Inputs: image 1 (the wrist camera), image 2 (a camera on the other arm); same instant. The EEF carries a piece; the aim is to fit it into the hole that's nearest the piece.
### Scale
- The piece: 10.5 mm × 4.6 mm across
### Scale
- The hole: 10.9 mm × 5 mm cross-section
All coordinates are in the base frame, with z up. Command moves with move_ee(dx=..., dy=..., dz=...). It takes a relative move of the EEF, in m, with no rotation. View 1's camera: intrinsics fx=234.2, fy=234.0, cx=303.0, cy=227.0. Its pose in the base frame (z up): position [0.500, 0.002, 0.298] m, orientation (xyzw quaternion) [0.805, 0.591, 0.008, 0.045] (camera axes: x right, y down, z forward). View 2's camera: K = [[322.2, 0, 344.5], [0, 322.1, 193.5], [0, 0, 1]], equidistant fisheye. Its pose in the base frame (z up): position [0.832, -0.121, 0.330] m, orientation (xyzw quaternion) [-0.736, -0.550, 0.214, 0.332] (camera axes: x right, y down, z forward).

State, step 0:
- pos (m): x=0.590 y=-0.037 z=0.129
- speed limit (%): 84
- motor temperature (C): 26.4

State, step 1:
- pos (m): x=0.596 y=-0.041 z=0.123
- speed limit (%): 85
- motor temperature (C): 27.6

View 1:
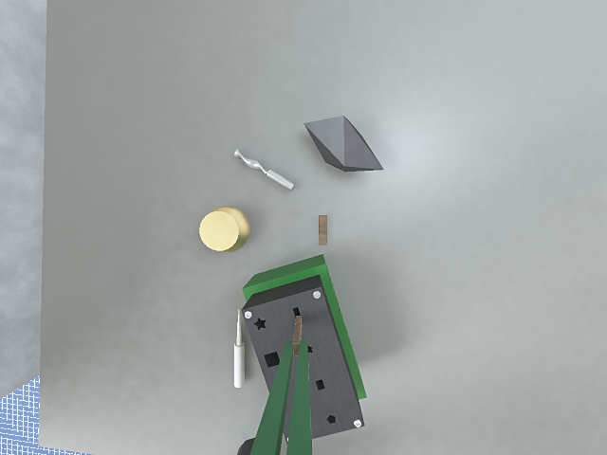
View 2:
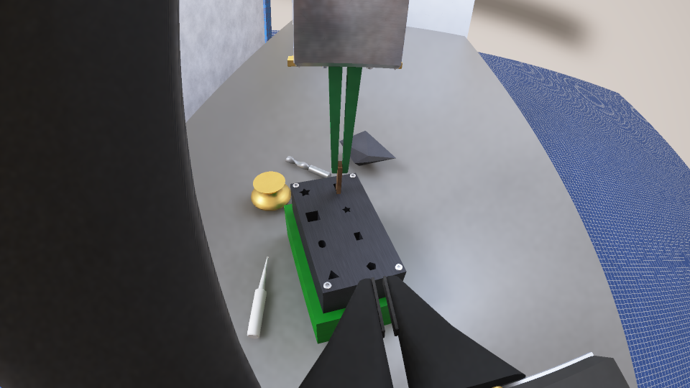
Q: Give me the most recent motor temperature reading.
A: 27.6 C
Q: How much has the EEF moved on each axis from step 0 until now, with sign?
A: x=0.006 y=-0.004 z=-0.006
